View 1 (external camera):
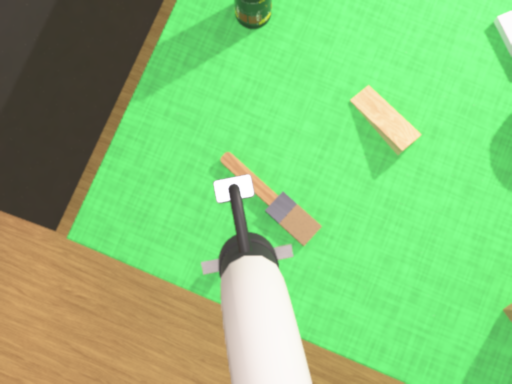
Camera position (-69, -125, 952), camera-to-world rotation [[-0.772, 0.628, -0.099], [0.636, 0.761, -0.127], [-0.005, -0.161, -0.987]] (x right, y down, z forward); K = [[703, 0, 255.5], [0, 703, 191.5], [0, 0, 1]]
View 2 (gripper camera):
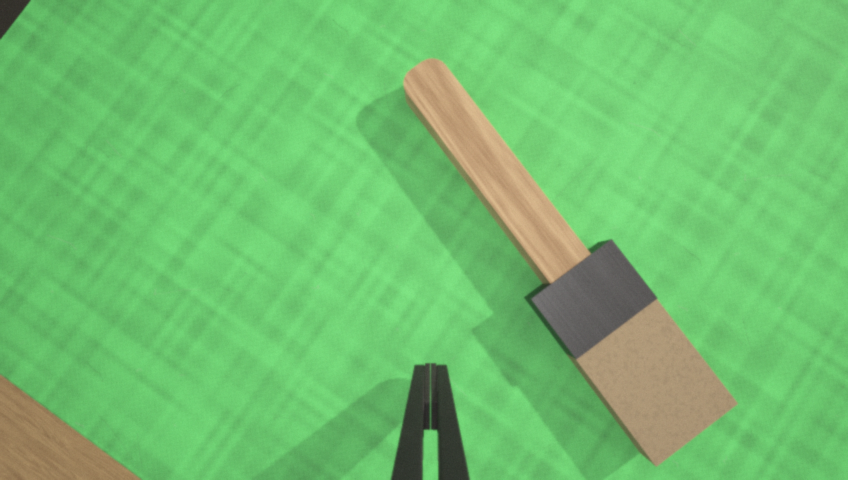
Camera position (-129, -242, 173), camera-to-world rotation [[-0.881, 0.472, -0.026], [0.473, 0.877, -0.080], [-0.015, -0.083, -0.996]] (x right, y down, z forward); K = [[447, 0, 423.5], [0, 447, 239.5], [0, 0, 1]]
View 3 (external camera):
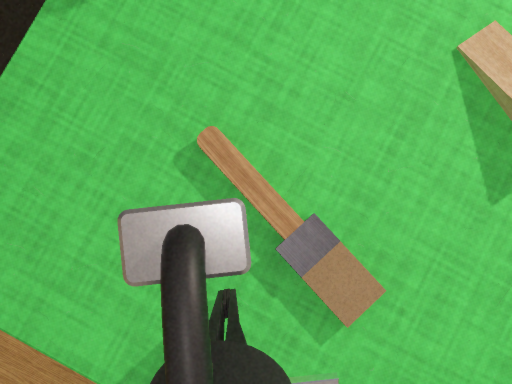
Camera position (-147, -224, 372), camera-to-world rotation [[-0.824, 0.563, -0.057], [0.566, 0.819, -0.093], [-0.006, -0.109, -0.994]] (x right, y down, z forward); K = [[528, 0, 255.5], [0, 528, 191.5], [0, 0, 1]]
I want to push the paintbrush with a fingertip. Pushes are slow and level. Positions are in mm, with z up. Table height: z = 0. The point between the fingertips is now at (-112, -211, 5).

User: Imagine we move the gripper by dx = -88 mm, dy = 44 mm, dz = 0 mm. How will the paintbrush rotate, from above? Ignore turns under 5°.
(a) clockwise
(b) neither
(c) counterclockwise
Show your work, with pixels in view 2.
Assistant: The push goes from (430, 375) to (702, 368).
In view 2, it goes mostly right.
The center of mass is at (566, 269).
The push's line passes below the center of mass.
Pushing right, below the center of mass, turns it counterclockwise.
Answer: c
